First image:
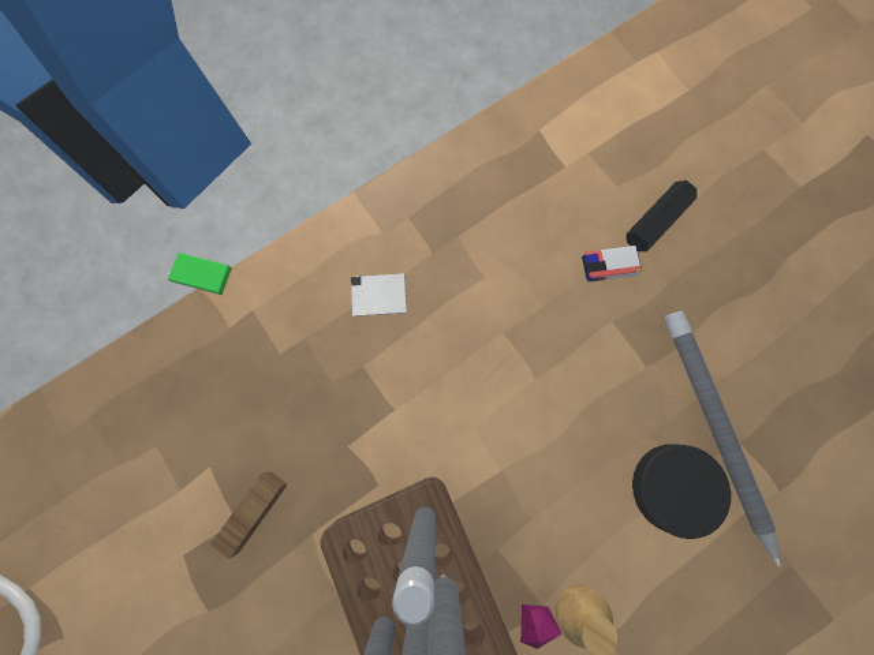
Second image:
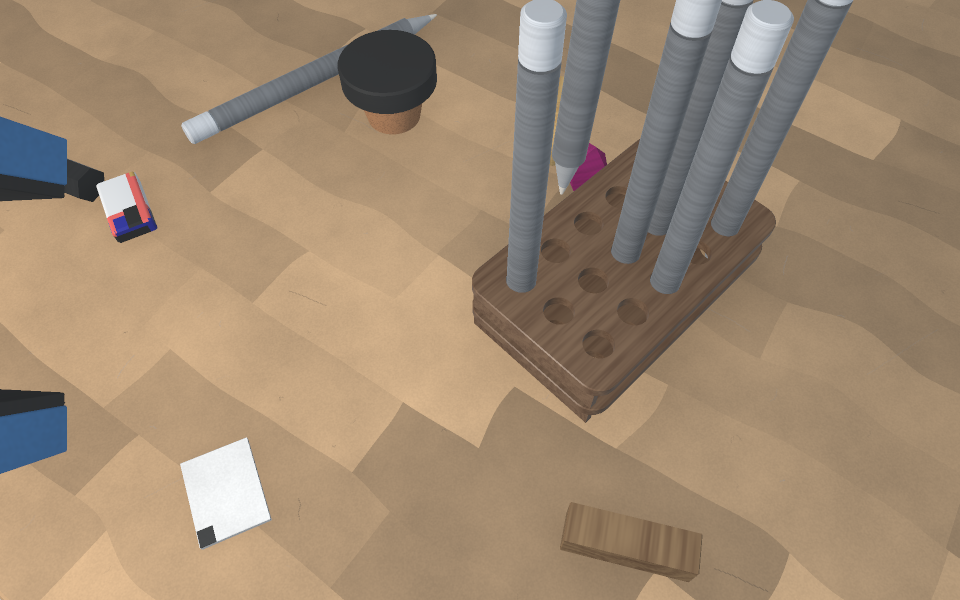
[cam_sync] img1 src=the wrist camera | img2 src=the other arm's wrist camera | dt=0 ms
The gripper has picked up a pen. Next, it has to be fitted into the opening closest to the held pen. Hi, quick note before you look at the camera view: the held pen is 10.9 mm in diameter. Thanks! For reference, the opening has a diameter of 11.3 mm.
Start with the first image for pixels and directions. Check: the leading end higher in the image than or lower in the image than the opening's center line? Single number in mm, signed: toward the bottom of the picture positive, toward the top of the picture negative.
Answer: 0

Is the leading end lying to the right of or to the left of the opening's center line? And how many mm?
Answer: right, 1 mm

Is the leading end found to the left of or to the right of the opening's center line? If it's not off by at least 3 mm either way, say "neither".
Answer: neither

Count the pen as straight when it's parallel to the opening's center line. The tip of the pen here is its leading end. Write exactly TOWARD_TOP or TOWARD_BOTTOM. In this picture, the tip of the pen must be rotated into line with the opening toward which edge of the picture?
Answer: TOWARD_BOTTOM

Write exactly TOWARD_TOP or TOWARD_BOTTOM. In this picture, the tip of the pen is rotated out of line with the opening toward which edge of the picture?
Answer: TOWARD_TOP
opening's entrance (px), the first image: (440, 556)
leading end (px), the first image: (443, 576)
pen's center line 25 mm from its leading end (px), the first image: (444, 599)
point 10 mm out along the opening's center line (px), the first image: (440, 562)
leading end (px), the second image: (561, 193)
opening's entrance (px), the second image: (555, 250)
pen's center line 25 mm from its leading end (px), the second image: (571, 139)
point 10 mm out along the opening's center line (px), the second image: (558, 234)
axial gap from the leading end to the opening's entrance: 32 mm
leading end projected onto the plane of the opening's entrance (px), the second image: (553, 248)
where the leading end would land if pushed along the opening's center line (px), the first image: (442, 555)

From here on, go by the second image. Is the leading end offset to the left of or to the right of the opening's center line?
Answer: left

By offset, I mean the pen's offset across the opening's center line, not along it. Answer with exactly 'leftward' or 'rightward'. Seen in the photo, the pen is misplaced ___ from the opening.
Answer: leftward

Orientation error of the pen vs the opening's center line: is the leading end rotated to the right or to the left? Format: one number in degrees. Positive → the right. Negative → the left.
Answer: -2

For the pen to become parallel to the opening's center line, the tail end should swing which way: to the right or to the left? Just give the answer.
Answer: left
